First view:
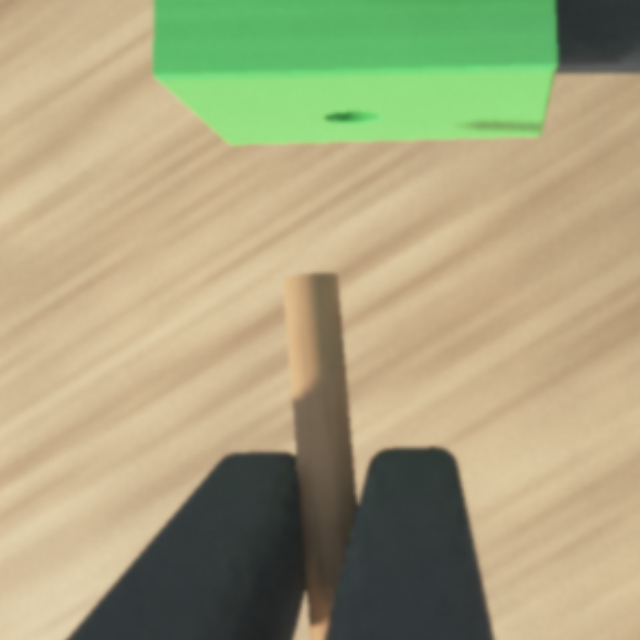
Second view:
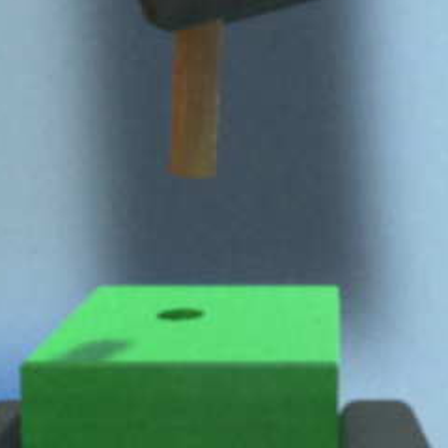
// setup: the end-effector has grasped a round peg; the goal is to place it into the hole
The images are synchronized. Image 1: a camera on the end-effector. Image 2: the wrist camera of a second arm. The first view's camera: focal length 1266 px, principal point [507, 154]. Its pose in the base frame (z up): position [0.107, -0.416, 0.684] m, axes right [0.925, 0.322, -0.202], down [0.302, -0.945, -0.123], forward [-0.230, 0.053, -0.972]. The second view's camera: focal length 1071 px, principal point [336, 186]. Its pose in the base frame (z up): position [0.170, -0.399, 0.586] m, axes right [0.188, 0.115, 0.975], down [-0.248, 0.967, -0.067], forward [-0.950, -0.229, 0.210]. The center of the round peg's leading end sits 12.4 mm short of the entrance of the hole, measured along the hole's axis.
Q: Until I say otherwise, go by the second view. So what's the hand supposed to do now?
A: Swing the round peg's rear end 3° left and 6° to the far side, pivoting on its tip. Shift the round peg 1 mm left and 3 mm to the near side. Then push it straight in.
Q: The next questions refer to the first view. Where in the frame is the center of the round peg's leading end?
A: [310, 277]
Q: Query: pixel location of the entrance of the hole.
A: [353, 118]
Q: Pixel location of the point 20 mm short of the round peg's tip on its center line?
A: [332, 554]
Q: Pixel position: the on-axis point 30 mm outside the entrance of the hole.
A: [356, 517]
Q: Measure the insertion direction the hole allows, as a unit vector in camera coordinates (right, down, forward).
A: [-0.03, -0.98, 0.17]
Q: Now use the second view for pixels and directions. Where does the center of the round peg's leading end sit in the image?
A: [191, 173]
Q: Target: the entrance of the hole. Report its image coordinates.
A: [179, 314]
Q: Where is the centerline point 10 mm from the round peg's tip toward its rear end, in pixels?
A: [196, 64]
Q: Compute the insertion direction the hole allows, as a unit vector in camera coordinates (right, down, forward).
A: [0.00, 0.99, 0.12]
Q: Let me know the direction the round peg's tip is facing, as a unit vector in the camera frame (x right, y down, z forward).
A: [-0.07, 0.98, 0.21]
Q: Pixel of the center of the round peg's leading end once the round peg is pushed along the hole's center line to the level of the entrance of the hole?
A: [194, 305]
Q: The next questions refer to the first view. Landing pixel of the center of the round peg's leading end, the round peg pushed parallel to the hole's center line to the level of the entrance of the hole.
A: [310, 116]
